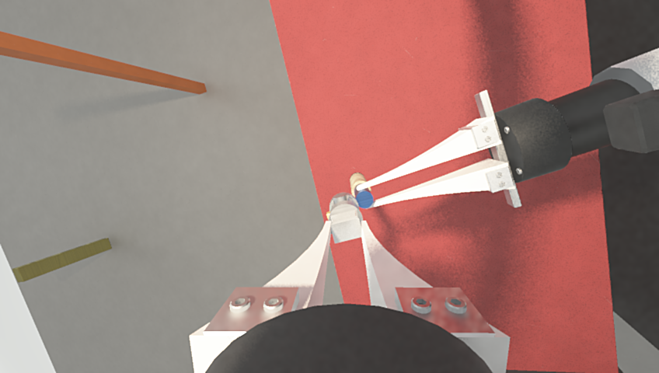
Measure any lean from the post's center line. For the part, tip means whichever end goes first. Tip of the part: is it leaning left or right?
Left.
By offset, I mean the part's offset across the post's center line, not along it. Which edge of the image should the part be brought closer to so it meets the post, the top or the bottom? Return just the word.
top
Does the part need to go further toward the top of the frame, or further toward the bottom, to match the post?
Further toward the top
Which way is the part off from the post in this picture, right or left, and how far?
Left, 19.1 mm
